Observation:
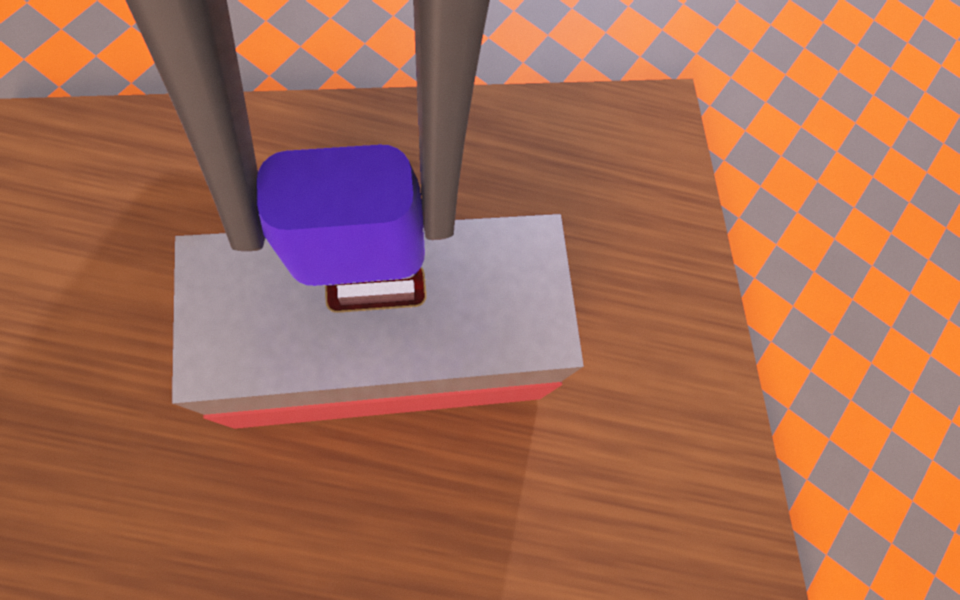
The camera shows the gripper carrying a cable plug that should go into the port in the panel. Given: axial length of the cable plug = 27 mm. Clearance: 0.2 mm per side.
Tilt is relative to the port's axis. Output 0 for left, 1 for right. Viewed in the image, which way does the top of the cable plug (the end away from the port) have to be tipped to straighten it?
1
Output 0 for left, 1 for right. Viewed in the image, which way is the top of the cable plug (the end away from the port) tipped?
0
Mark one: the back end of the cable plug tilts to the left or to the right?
left
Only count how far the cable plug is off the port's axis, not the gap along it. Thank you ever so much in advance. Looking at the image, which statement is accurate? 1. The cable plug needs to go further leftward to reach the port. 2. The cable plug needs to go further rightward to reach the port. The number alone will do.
2
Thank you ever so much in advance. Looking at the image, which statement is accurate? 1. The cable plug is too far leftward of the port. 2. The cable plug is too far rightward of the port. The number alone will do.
1
